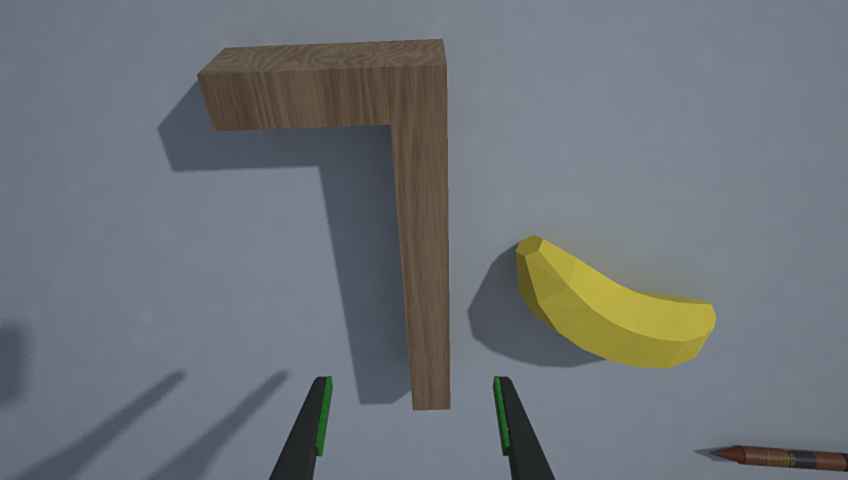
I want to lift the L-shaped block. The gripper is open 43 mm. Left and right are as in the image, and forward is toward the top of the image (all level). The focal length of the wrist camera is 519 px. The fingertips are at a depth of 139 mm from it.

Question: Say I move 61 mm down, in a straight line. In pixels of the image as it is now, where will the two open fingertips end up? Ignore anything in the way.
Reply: (354, 245) and (473, 245)

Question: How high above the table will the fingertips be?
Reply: 18 mm

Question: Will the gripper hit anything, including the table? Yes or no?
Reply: No

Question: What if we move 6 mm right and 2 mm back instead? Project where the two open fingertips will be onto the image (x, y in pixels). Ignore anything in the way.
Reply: (354, 384) and (513, 384)

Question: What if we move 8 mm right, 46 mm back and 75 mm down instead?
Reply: (384, 310) and (482, 311)

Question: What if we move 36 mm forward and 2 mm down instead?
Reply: (317, 270) and (504, 271)

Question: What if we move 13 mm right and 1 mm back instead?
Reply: (381, 382) and (541, 382)

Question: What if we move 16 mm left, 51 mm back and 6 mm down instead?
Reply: (301, 466) and (430, 466)

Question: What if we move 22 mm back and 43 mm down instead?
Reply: (354, 324) and (474, 324)

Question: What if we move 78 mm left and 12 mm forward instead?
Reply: (17, 352) and (189, 352)

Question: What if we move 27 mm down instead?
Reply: (343, 310) and (482, 310)
